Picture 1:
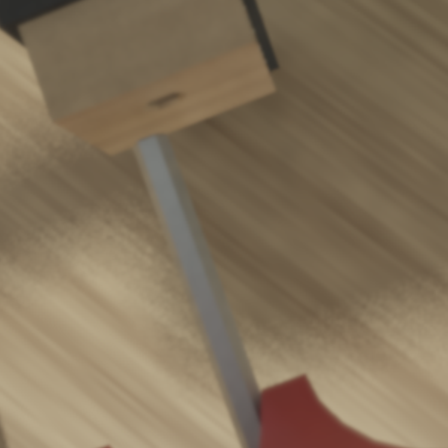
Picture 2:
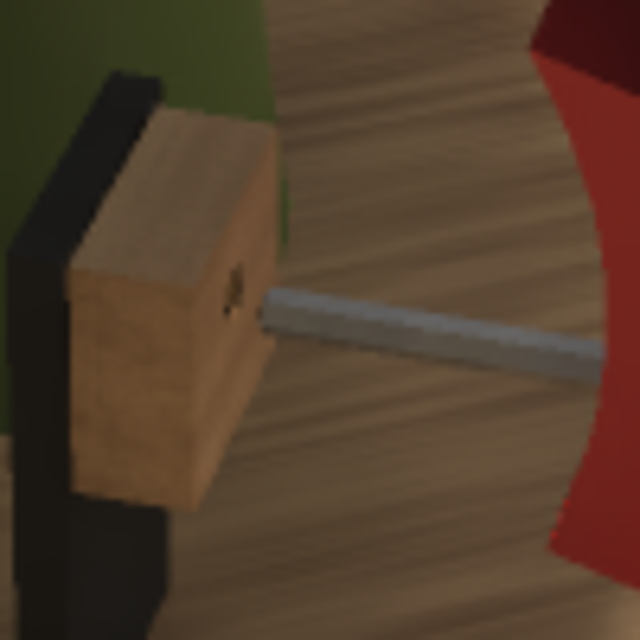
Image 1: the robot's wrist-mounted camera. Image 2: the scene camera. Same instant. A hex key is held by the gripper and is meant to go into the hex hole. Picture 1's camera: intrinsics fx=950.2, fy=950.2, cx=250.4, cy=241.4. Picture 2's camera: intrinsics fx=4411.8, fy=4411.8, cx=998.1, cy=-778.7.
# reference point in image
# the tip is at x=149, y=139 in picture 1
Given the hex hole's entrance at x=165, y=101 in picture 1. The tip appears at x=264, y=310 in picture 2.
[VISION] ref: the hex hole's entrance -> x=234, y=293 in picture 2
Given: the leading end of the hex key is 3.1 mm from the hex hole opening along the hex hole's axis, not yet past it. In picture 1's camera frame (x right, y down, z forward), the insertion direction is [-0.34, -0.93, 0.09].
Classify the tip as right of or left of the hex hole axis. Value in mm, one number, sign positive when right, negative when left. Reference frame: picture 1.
-2.7
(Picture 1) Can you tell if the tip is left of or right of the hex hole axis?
Left
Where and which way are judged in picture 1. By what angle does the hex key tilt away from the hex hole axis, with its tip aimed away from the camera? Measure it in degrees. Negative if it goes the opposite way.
0
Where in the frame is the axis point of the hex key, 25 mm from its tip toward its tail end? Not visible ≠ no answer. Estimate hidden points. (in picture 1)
x=238, y=386
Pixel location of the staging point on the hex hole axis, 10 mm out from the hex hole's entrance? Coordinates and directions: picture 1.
x=200, y=197
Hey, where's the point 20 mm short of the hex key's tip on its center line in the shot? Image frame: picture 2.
x=528, y=354
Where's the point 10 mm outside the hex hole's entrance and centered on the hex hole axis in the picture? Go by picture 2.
x=364, y=314
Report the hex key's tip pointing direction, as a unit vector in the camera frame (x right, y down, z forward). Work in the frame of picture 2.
[-0.98, -0.13, 0.11]
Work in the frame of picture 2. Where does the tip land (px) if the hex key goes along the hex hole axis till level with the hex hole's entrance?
x=223, y=303
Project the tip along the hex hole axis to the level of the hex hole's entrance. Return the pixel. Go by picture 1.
x=138, y=109
